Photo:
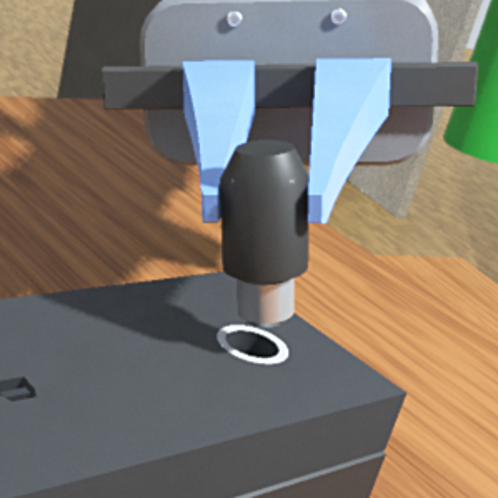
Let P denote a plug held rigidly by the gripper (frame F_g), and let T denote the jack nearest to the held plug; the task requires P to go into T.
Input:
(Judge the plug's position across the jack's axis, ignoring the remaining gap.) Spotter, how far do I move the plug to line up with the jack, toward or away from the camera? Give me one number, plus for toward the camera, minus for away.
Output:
-5.8 mm
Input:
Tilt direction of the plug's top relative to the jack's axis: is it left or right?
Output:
Left
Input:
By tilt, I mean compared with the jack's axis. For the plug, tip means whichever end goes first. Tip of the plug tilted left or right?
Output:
Right
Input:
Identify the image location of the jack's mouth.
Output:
(252, 344)
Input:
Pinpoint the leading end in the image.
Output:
(265, 319)
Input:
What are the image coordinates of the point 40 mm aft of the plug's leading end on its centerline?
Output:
(264, 160)
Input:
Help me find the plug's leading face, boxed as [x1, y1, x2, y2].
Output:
[245, 311, 285, 327]
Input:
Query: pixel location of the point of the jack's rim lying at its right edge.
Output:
(279, 352)
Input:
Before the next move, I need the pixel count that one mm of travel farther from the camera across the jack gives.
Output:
1.8
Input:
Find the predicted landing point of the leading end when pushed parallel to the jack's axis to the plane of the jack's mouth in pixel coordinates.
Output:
(254, 355)
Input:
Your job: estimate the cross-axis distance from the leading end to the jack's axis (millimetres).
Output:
5.9 mm
